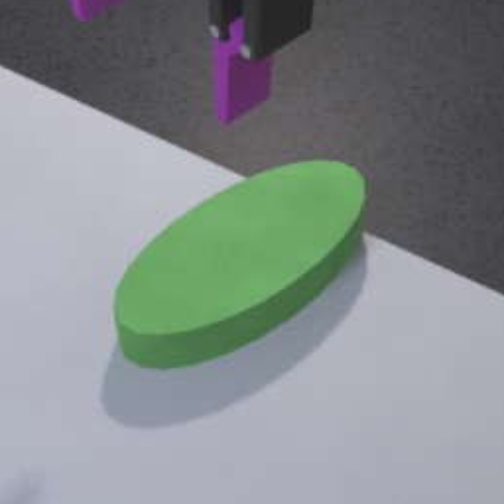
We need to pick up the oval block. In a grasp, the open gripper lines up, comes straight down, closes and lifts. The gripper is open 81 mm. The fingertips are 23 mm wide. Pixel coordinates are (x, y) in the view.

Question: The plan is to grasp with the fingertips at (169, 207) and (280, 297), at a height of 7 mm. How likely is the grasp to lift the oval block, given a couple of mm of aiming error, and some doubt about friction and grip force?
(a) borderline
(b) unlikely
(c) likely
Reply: b
